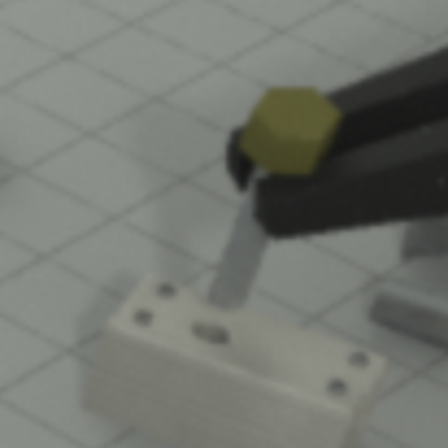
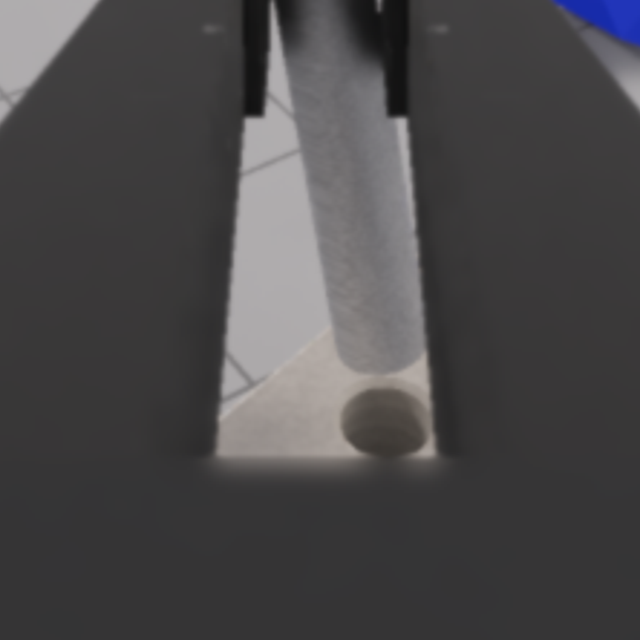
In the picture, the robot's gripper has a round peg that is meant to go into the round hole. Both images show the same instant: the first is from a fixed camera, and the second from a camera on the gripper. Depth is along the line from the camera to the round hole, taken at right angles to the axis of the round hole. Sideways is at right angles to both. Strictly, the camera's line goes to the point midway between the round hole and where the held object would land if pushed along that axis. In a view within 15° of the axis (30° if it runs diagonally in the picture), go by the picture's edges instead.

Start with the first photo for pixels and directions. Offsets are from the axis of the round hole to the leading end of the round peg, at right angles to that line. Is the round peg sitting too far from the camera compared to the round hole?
No
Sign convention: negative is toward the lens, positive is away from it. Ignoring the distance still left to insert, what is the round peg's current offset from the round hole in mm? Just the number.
-0.7
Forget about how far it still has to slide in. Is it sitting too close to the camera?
Yes
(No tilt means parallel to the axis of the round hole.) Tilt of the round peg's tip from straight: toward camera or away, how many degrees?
Away, 11°
